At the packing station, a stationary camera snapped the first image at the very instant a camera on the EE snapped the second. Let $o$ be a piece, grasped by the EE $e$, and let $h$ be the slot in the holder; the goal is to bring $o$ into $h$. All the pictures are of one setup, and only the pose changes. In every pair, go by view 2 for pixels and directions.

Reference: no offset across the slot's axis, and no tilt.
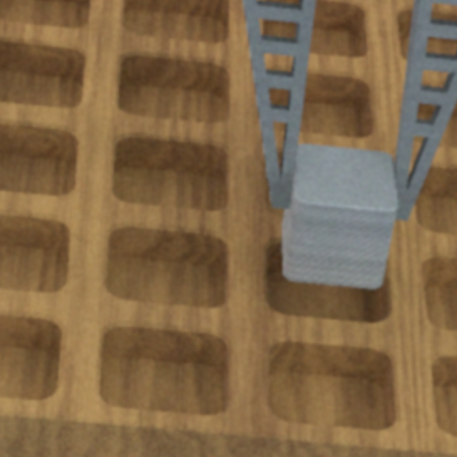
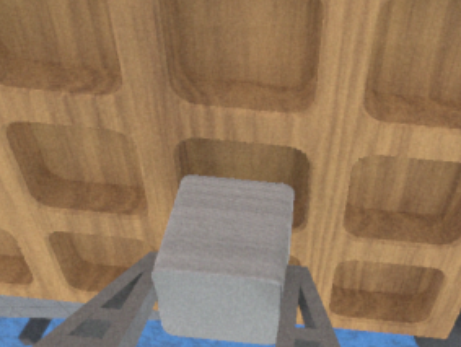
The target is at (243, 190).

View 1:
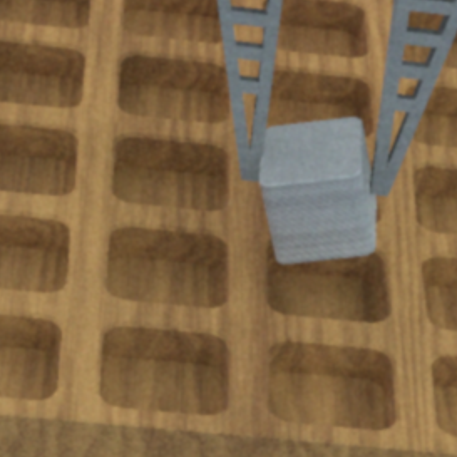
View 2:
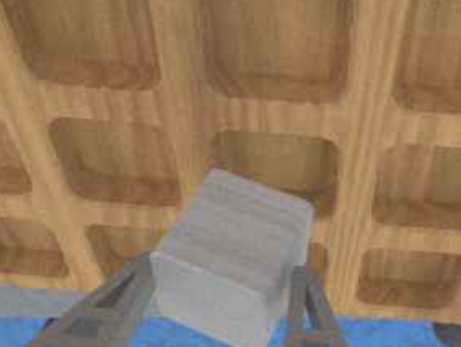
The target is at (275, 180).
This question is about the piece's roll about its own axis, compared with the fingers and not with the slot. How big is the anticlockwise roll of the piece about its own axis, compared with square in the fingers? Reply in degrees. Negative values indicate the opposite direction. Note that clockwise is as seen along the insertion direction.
-2
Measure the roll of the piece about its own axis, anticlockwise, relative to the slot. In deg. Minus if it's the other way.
-3
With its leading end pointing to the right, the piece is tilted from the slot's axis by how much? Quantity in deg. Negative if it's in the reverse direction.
17
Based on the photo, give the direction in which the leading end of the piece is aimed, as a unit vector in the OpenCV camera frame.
[0.36, -0.62, 0.70]

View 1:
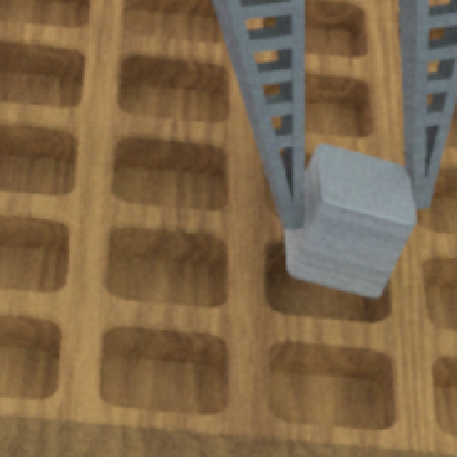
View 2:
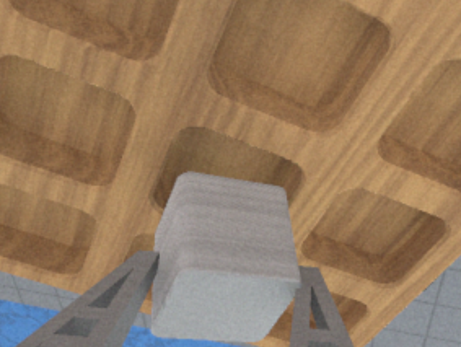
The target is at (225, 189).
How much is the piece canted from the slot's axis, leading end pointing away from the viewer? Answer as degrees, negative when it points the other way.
-2
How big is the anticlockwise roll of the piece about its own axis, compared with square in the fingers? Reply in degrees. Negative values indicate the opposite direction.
-20
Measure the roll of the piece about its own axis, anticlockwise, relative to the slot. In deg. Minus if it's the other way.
2
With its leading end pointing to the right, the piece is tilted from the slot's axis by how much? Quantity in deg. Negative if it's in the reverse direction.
-13
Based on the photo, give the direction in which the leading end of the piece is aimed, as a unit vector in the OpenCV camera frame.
[-0.16, -0.69, 0.71]

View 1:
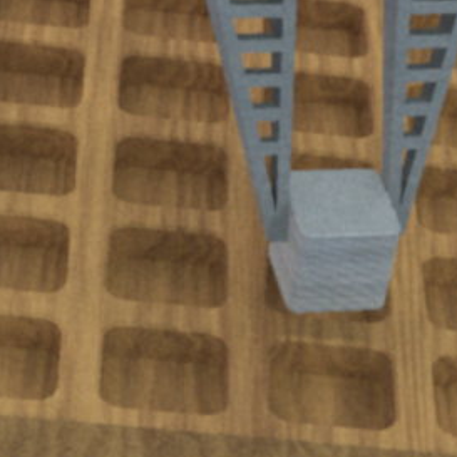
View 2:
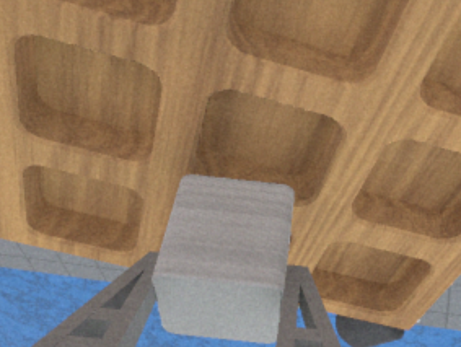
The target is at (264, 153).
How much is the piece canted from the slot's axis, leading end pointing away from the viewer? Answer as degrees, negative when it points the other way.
-2
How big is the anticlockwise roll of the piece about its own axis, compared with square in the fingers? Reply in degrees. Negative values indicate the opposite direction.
-1
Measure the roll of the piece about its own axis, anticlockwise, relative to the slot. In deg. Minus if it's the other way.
12
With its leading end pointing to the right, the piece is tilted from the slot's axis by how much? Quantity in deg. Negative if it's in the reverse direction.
0
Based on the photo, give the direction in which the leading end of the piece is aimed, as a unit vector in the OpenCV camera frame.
[0.08, -0.71, 0.70]

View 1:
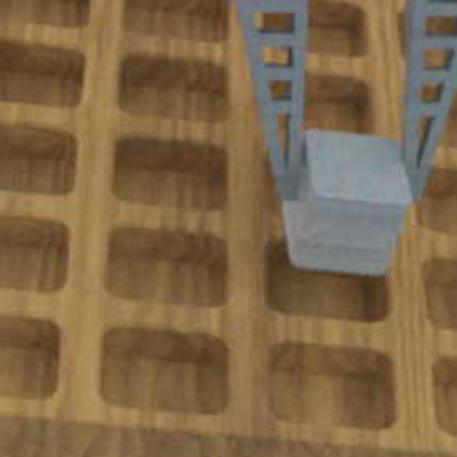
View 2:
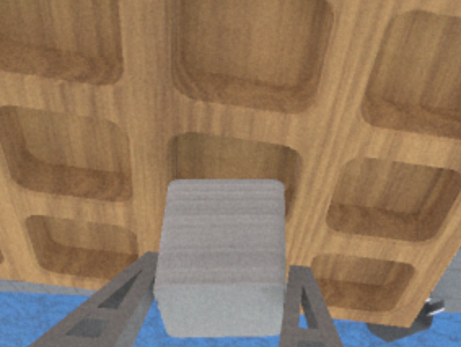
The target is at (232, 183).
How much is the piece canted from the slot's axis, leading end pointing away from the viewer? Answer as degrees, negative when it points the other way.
-4
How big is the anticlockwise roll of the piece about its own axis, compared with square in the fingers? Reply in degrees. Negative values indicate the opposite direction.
0
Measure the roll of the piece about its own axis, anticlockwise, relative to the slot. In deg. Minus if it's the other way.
6
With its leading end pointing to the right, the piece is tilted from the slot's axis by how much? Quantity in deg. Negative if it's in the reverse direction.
-6
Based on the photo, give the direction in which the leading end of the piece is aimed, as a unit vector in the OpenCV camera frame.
[-0.04, -0.76, 0.65]

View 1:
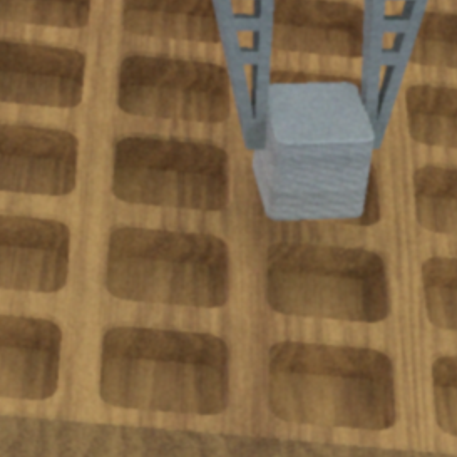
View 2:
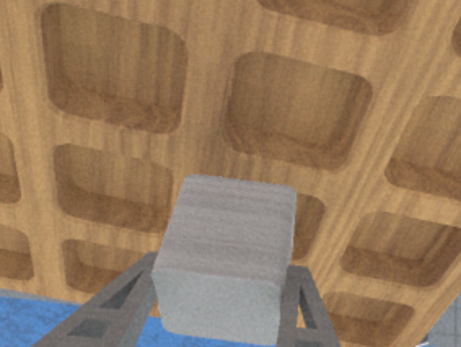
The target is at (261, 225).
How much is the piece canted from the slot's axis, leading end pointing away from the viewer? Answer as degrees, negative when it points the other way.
-1
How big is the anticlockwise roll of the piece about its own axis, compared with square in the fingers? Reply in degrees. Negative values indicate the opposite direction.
0
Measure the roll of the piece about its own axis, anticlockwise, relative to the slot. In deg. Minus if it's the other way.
10
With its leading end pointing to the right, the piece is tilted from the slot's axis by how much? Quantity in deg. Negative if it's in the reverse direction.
2
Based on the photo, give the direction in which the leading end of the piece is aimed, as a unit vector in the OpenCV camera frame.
[0.11, -0.68, 0.72]
